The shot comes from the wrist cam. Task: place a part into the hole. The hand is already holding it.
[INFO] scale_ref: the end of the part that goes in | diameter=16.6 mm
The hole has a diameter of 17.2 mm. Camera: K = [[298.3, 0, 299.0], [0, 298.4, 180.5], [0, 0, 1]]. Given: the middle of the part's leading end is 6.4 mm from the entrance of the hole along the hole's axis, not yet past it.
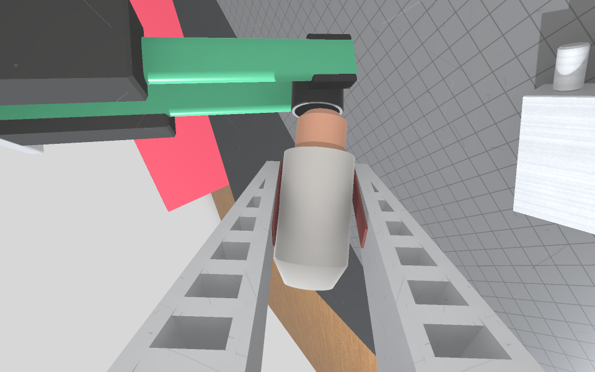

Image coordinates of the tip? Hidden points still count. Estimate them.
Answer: [322, 115]
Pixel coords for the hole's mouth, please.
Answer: [317, 112]
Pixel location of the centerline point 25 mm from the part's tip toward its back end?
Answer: [316, 189]
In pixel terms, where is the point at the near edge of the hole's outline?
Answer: [317, 103]
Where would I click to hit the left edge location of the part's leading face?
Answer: [305, 114]
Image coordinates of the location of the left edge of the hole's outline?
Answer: [294, 112]
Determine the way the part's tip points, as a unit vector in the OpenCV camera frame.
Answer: [0.09, -0.99, 0.15]
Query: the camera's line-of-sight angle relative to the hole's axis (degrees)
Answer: 69
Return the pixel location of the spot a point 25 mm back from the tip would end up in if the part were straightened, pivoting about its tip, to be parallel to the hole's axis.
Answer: [321, 189]
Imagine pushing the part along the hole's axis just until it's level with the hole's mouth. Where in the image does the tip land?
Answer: [323, 96]
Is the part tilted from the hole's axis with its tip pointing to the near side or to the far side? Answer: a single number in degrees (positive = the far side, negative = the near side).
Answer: 0
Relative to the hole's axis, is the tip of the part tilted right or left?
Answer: Right
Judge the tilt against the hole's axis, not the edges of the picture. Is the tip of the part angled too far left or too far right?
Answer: Too far right
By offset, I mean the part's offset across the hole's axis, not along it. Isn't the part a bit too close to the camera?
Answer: Yes
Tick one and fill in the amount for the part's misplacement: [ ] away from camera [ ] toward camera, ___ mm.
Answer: Toward camera, 14 mm
